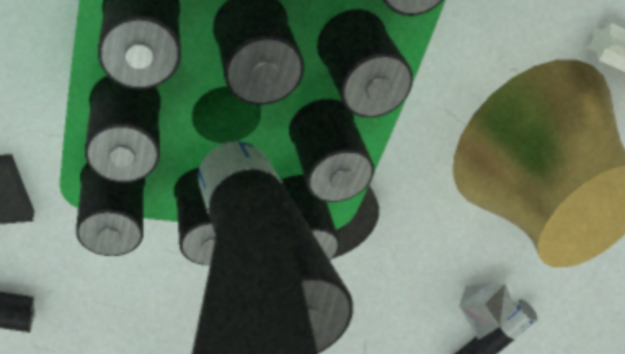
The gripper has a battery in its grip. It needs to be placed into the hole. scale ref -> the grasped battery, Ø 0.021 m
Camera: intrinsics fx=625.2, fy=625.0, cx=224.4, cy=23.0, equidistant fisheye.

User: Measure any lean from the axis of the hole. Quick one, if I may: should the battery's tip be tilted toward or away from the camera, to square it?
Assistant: Toward
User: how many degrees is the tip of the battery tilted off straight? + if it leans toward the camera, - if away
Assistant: -16°
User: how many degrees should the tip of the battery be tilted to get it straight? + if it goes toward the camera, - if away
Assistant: +16°
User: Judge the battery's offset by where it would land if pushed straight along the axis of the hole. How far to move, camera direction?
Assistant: 3 mm toward the camera.
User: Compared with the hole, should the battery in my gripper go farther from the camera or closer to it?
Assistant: It should go closer to the camera.
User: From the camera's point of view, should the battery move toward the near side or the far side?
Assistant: Toward the near side.
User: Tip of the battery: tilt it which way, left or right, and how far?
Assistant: 6° to the right
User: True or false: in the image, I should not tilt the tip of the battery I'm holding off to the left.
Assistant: True
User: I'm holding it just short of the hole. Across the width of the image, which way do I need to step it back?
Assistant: To the right.
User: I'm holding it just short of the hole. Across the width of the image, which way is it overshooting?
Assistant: To the left.
